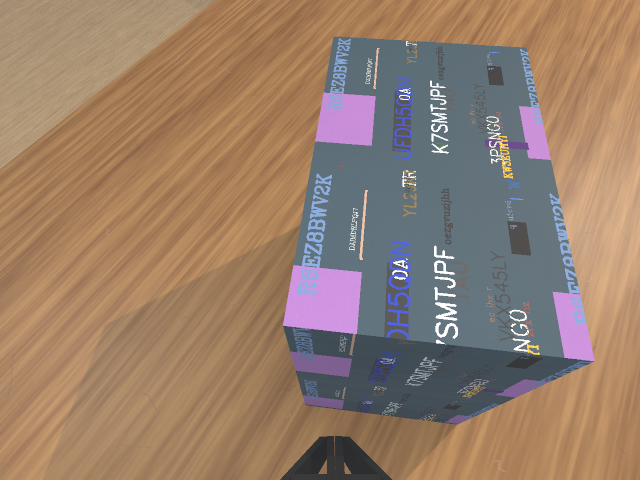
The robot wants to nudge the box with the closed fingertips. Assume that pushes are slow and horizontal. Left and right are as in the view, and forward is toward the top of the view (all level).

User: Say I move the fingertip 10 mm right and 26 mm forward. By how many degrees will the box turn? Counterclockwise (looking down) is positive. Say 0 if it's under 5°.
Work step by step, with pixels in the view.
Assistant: The push goes from [334, 447] to [371, 335].
In the view, it goes mostly up.
The center of mass is at [401, 249]. Projected to the push's height, it's at [409, 223].
The push's line passes through the center of mass.
Pushing up, through the center of mass, slides it with almost no turn.
Answer: 0

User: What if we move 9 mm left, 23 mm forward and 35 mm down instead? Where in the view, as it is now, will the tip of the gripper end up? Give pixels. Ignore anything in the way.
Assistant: [305, 377]
